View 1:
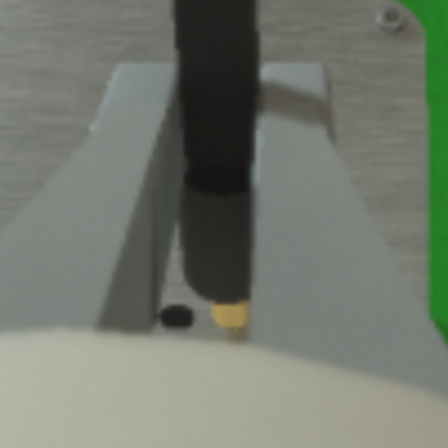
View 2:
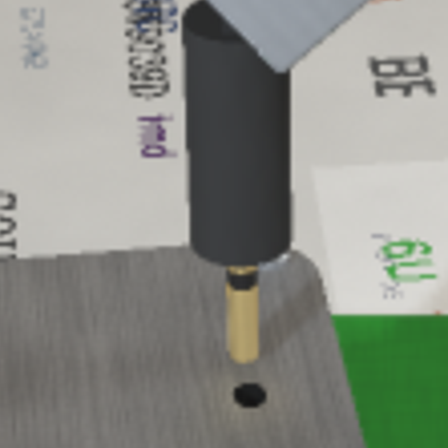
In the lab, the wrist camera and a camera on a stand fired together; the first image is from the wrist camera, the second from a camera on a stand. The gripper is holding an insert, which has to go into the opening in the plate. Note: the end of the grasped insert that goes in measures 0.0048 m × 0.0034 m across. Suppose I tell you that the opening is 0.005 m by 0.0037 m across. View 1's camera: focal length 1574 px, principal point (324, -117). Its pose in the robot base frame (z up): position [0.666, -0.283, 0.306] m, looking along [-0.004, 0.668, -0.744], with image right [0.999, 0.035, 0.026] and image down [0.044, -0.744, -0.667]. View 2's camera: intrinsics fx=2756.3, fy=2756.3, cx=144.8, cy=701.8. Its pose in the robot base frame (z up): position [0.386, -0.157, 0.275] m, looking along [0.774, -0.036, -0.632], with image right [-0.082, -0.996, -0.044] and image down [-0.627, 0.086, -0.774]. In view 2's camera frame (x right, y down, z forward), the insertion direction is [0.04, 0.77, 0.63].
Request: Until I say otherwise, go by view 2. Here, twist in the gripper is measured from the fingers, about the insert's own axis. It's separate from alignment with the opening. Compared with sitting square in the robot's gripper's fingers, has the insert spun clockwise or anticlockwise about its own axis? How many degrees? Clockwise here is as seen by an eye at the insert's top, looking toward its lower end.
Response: Hard to tell from this view: somewhere between 30° clockwise and 1° anticlockwise. A closer look or another angle would help.
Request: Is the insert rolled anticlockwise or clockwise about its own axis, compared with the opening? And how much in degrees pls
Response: Unclear from this view: probably between 28° clockwise and 3° anticlockwise. I'd look again from closer, or from another side.
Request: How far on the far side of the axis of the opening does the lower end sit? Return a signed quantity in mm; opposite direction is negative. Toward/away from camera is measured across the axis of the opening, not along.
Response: 7.4
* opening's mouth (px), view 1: (177, 317)
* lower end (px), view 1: (230, 316)
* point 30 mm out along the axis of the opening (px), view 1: (166, 205)
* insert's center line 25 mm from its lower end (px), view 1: (226, 224)
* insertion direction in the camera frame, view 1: [-0.03, 0.67, 0.74]
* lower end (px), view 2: (243, 351)
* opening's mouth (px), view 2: (249, 395)
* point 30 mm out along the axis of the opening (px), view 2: (244, 156)
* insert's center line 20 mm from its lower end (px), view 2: (240, 197)
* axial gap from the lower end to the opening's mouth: 1.2 mm
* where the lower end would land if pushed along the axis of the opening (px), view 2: (244, 360)
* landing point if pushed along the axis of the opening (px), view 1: (231, 320)
